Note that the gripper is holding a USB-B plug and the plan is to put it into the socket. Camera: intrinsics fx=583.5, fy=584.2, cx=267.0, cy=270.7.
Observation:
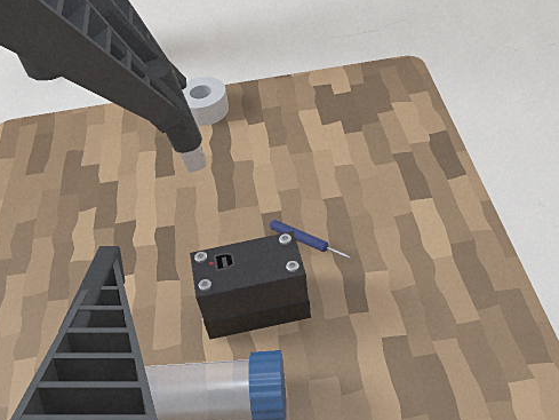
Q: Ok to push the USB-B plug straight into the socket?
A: Not yet. Tilt the USB-B plug's top 7° to the right and 4° away from the viewer, pivoting on its tip. Twist it 3° anticlockwise, as seen from its top. Move the USB-B plug 6 mm away from the viewer. Then guide it straight in.
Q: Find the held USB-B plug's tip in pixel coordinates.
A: [197, 163]
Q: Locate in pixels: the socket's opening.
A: [224, 261]
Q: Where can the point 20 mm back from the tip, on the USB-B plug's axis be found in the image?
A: [180, 128]
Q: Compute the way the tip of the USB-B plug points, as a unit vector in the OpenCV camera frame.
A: [0.21, 0.51, 0.84]
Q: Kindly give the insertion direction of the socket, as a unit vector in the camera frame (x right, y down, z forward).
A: [0.10, 0.59, 0.80]
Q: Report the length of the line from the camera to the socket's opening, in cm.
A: 29.6 cm
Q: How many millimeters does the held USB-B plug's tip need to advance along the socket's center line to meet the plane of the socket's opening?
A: 72 mm
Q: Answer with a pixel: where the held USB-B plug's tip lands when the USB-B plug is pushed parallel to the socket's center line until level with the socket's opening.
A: [226, 271]
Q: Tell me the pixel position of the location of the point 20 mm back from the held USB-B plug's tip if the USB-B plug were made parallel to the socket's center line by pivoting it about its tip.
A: [186, 123]
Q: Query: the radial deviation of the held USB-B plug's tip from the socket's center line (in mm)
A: 6
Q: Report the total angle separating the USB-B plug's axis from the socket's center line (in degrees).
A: 8
